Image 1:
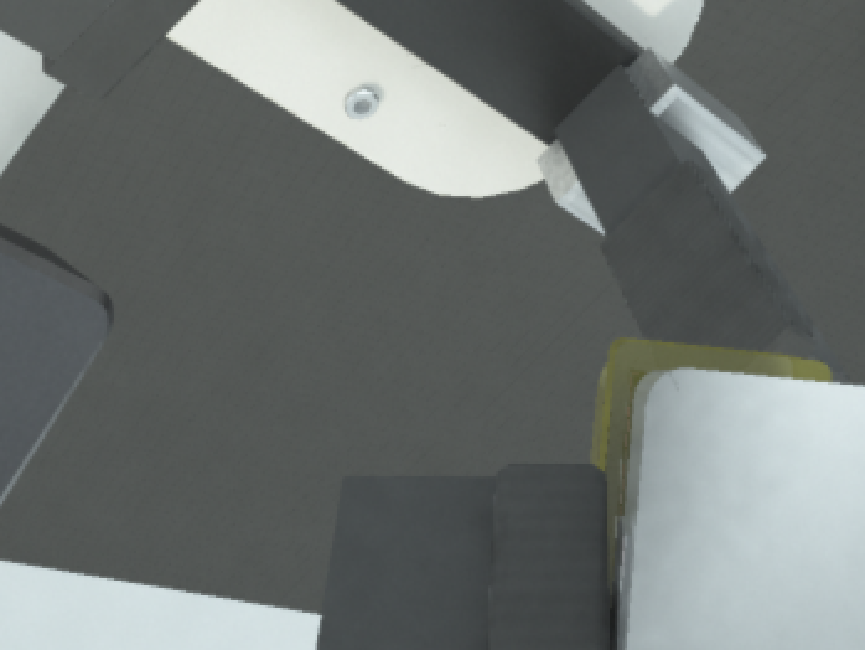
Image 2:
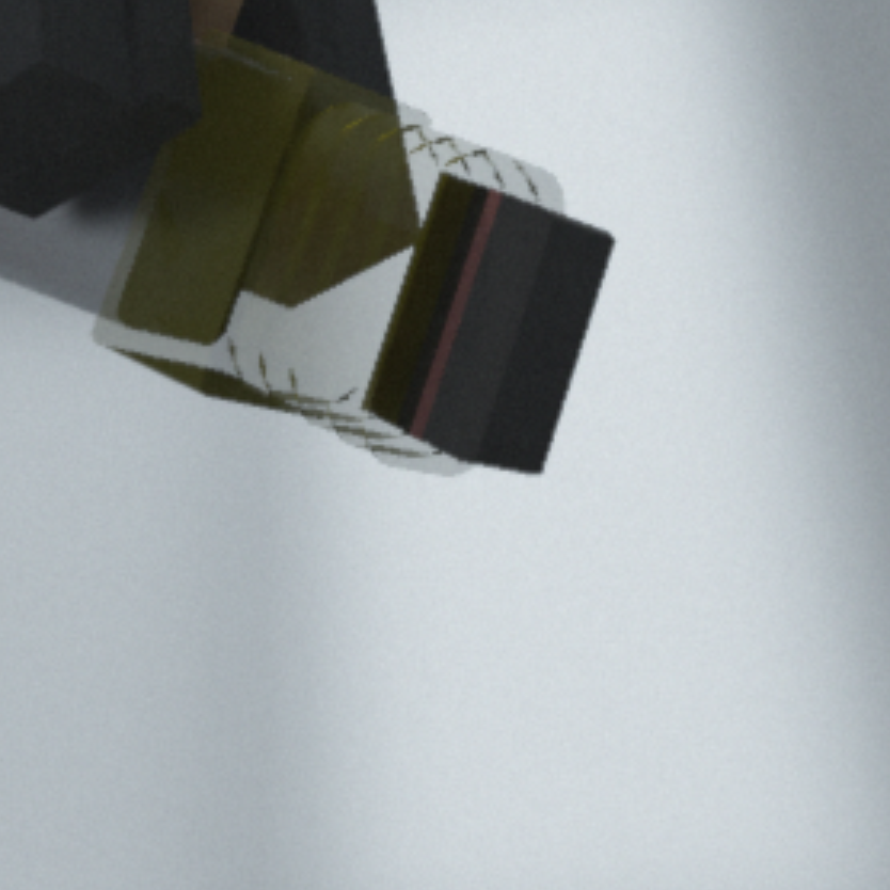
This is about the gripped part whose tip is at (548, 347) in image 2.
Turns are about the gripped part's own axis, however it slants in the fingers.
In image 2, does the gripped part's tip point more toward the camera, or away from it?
toward

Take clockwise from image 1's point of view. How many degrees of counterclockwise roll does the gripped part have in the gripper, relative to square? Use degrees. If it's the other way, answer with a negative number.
-5

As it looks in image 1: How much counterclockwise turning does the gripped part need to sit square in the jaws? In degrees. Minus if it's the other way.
5

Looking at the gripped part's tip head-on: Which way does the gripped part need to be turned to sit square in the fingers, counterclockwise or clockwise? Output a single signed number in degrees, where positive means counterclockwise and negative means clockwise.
-5

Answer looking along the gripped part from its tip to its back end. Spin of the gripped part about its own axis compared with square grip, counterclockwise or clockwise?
counterclockwise
